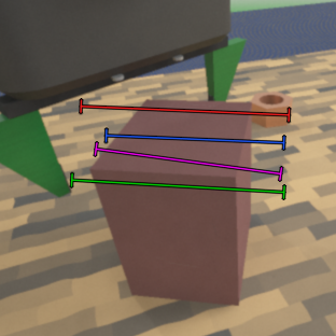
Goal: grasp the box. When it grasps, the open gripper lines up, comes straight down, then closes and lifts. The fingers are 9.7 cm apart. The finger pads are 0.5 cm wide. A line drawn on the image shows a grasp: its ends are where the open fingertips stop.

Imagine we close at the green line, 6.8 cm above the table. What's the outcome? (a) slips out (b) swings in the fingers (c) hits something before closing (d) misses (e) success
e
